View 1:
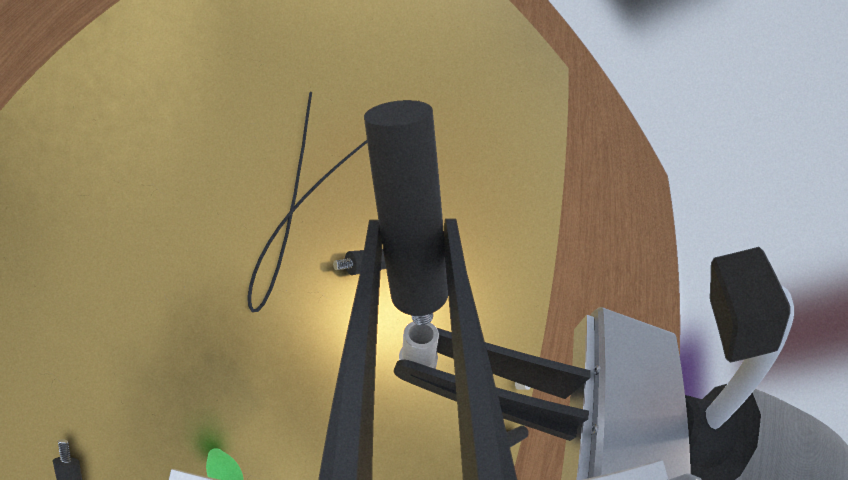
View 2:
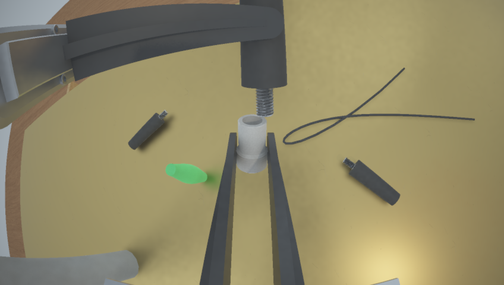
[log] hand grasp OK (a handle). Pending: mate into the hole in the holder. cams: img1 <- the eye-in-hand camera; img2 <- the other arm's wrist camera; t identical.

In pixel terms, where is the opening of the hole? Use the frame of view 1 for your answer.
[421, 333]
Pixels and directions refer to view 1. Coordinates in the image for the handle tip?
[422, 317]
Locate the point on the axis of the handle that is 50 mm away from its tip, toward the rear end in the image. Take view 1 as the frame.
[412, 232]
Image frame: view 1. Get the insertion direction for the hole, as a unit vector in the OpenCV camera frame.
[-0.07, 0.76, 0.65]
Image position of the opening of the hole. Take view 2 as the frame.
[252, 120]
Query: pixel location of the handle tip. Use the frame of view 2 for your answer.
[265, 114]
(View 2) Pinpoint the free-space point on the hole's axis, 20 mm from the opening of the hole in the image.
[252, 85]
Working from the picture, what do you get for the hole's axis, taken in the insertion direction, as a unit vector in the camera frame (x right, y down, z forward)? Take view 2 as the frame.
[-0.01, 0.84, 0.54]
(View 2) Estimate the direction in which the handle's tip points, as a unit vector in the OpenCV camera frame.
[0.04, 0.91, 0.42]
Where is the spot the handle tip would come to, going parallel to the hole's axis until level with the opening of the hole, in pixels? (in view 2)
[264, 118]
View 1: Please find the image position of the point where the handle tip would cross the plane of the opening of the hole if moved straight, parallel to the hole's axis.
[422, 320]
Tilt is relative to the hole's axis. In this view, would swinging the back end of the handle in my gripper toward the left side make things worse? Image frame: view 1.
Yes
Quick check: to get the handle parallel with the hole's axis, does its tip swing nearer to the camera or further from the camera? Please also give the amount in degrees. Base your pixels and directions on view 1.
Nearer, 1°
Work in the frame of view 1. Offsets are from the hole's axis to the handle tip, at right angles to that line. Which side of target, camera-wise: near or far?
Far.
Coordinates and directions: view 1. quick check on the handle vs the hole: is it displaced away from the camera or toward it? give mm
away from the camera, 7.2 mm
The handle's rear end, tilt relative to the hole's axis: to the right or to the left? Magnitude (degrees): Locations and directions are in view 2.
Left, 3°
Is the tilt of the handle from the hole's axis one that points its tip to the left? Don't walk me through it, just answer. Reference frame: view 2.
No
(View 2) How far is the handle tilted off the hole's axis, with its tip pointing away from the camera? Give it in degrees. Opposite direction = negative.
-8
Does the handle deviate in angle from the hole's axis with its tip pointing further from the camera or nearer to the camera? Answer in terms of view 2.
Nearer
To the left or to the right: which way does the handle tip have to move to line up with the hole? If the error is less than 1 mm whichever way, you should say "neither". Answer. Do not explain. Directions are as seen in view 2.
Left
